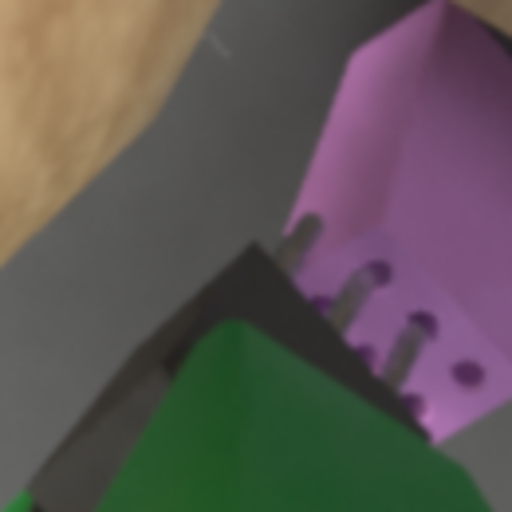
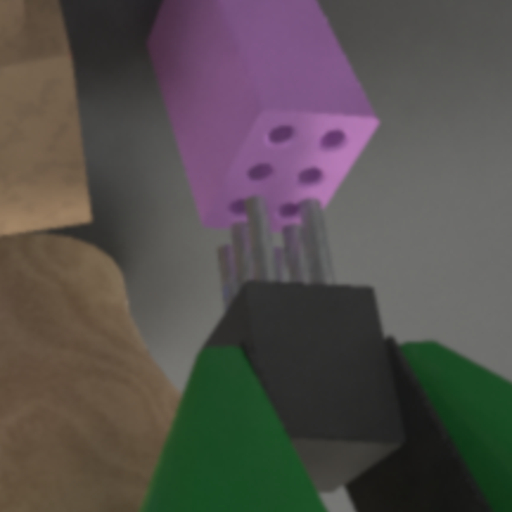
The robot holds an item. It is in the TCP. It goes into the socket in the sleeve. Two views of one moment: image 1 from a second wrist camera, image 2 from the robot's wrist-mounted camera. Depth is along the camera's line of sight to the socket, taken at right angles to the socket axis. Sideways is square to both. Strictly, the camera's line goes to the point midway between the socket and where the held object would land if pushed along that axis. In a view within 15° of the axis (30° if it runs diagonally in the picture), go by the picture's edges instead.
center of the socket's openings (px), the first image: [393, 344]
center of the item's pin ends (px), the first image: [336, 304]
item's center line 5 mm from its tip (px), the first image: [311, 344]
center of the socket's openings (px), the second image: [285, 176]
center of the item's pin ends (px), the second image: [266, 226]
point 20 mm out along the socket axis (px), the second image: [354, 346]
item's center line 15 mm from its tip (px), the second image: [287, 367]
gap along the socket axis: 1.6 mm
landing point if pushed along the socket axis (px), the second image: [261, 214]
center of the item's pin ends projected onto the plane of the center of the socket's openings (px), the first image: [341, 287]
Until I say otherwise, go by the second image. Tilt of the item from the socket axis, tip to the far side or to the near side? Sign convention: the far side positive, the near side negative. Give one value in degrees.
-9
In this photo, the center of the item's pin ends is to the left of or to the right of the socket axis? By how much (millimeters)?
3.4 mm left
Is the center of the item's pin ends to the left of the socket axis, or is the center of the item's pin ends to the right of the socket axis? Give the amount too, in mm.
3.4 mm left
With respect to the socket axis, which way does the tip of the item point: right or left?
right
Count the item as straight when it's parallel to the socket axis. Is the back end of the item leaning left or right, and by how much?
Left, 10°
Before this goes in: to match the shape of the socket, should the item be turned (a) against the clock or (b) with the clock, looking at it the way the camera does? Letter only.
b
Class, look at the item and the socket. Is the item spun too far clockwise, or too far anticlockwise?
anticlockwise
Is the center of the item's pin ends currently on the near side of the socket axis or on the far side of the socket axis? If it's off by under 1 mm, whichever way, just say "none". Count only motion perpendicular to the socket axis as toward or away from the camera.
far side
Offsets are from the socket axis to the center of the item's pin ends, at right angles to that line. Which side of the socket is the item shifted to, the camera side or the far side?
The far side, 4.7 mm.
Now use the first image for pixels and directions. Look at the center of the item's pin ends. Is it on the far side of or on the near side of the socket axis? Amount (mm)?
3.5 mm to the near side
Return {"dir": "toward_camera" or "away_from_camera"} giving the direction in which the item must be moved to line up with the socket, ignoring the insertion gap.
{"dir": "away_from_camera"}
